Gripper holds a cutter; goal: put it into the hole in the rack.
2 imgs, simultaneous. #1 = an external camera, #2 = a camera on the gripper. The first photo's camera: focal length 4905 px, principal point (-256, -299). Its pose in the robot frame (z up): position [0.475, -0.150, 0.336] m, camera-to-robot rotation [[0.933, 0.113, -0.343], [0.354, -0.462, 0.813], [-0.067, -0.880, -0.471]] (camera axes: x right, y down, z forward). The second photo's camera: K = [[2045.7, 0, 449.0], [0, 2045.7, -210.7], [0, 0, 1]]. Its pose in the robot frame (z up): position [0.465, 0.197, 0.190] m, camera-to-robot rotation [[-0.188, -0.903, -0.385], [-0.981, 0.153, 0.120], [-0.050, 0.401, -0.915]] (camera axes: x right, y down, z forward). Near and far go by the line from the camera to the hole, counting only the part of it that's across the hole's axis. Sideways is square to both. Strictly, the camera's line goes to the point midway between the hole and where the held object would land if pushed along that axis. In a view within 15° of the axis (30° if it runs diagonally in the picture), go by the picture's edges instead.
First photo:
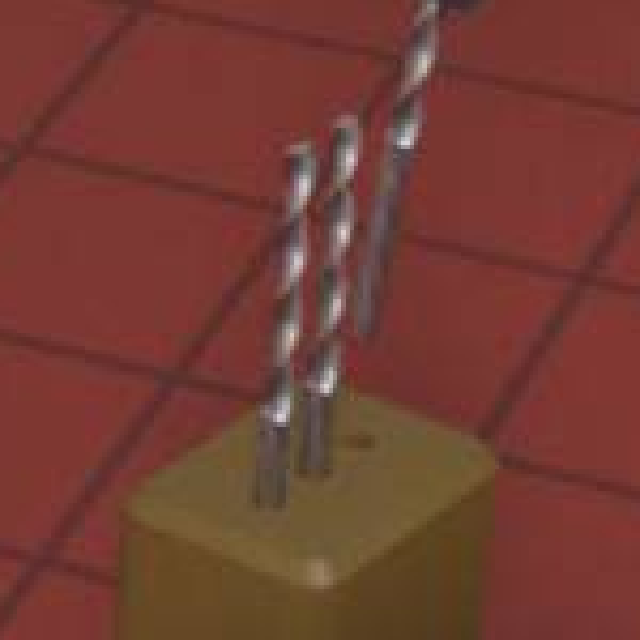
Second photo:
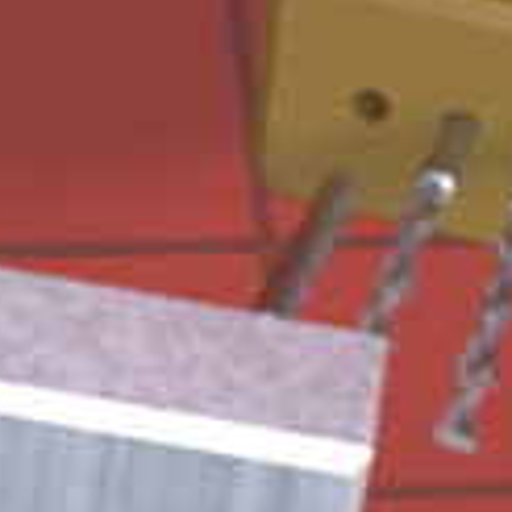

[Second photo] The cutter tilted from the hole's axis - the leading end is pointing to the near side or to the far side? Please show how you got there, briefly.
If it were straight, the cutter would be seen about 37° from end-on
It's seen about 31° from end-on
Its back end leans 37 - 31 = 6° to the near side, so its leading end points to the far side
Final answer: Far side

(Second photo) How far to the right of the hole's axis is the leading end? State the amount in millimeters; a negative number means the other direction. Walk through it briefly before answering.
Leading end at (342, 187), hole at (370, 105)
Gap along the axis ≈ 12.2 mm
Pushed straight in, it lands at (380, 108)
Its miss has a component of 10.5 px right
Scale that way ≈ 11.77 px/mm
Offset = 10.5 / 11.77 = 0.9 mm
Final answer: 0.9

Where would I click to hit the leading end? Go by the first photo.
(362, 333)

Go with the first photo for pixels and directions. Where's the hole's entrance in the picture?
(357, 441)

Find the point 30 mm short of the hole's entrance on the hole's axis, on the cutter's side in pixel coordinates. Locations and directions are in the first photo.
(383, 165)

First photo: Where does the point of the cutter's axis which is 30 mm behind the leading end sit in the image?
(416, 63)

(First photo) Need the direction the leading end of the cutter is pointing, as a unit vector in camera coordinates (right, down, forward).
[-0.12, 0.90, 0.41]

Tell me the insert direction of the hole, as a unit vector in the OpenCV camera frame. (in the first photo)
[-0.04, 0.94, 0.35]

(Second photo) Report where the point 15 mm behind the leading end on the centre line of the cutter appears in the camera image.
(291, 282)

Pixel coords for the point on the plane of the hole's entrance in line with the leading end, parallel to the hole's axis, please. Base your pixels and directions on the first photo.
(352, 444)
